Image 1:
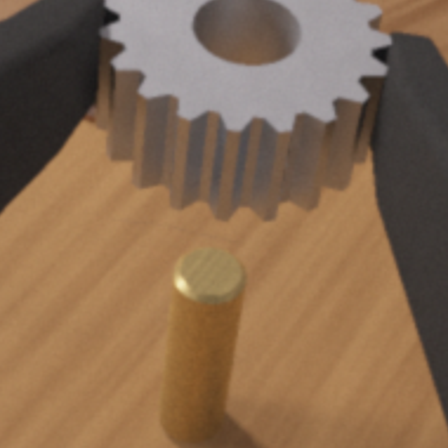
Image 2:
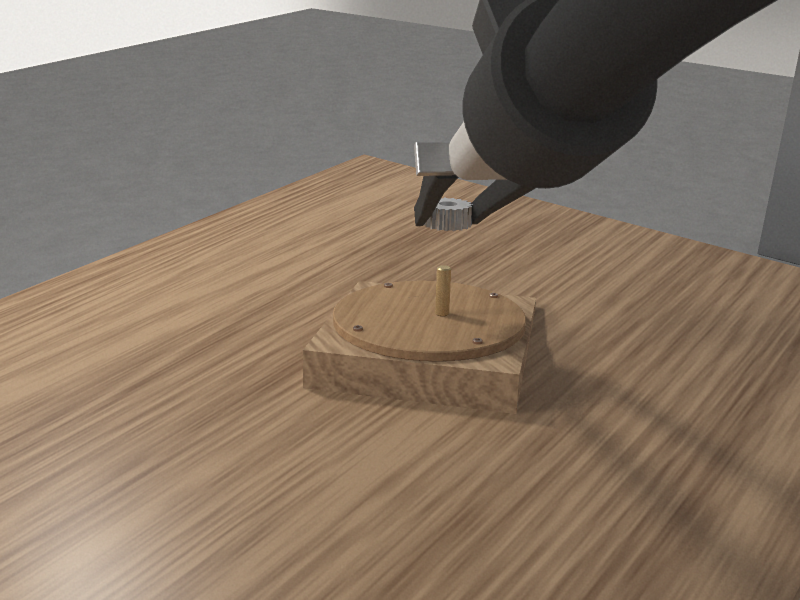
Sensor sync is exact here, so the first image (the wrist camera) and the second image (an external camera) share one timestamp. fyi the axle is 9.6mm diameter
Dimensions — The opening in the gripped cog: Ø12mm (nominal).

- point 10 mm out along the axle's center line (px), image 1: (218, 220)
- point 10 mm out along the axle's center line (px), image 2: (444, 252)
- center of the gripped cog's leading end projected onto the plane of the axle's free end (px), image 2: (445, 268)
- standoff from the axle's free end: 30 mm
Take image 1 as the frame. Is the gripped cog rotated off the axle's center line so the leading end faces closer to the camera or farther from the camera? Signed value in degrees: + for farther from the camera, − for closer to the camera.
0
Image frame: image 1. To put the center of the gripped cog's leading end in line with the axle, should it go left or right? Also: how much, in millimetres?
0 mm
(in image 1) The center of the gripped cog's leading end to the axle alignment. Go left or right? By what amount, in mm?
0 mm
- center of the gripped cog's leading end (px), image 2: (447, 224)
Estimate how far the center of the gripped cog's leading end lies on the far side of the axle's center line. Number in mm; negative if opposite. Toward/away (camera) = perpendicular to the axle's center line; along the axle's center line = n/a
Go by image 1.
-2
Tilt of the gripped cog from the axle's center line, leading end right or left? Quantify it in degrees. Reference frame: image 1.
0°
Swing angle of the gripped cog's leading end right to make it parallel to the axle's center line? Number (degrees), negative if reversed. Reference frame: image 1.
0
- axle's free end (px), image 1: (211, 271)
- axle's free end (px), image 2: (444, 267)
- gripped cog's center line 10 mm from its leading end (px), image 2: (447, 209)
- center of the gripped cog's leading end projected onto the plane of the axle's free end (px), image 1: (212, 282)
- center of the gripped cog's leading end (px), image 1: (234, 118)
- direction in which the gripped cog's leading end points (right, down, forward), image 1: [-0.14, 0.71, 0.69]
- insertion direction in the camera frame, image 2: [-0.02, 0.93, 0.36]
